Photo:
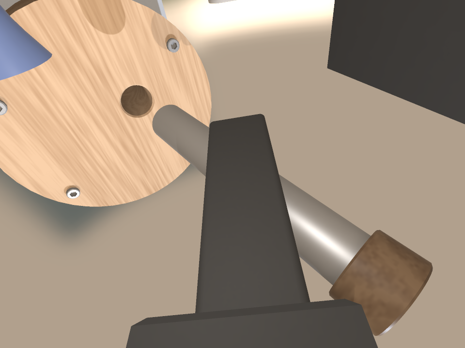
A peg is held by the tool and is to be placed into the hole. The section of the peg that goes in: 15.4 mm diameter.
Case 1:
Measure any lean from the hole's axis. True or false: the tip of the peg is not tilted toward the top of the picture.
False
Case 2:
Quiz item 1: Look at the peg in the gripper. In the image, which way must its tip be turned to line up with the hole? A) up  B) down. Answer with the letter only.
B
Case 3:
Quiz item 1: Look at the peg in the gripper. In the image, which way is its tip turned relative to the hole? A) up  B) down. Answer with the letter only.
A
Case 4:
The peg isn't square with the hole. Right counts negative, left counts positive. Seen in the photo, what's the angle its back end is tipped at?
-7°
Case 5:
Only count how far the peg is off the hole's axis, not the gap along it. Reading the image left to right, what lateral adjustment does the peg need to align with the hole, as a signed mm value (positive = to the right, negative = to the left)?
-3 mm
